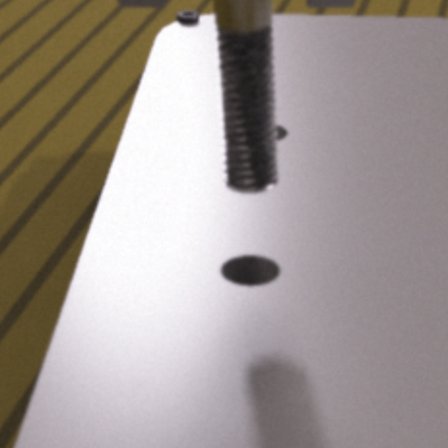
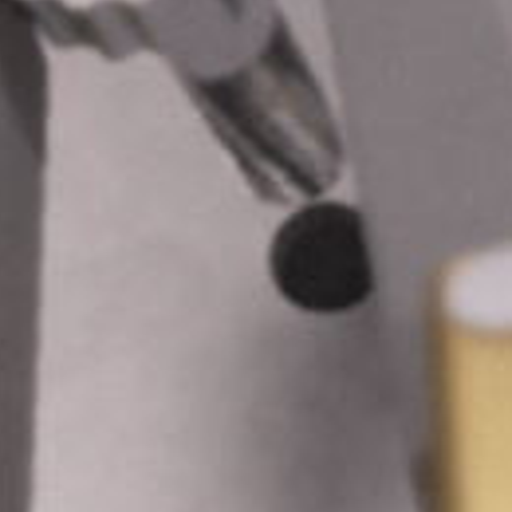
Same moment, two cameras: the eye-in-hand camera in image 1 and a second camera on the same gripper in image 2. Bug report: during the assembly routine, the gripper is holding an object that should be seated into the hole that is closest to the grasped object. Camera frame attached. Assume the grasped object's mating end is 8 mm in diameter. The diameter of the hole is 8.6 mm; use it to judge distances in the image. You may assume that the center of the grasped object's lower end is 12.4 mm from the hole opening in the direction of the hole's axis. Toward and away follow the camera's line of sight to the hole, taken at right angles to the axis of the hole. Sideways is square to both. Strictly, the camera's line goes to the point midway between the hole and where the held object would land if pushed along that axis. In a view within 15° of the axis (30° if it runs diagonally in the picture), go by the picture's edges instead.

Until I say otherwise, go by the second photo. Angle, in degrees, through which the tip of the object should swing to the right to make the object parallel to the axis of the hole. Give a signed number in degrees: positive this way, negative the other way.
-3
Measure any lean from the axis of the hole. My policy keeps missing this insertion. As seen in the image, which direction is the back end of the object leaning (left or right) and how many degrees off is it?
Left, 3 degrees
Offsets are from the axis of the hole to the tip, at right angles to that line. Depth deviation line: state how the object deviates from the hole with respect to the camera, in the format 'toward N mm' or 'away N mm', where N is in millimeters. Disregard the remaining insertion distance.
away 3 mm
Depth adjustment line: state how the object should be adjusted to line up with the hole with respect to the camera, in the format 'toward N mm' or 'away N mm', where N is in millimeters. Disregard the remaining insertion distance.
toward 3 mm
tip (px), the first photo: (250, 182)
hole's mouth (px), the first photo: (250, 270)
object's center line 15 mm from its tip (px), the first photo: (246, 84)
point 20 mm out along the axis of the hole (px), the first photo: (251, 143)
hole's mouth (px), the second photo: (326, 256)
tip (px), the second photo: (292, 155)
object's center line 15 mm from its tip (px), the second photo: (245, 74)
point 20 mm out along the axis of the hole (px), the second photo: (283, 159)
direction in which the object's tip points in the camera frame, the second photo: [0.25, 0.43, 0.87]
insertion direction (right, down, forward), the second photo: [0.20, 0.44, 0.87]
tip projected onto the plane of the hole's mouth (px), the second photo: (318, 215)
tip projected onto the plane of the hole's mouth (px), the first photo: (250, 258)
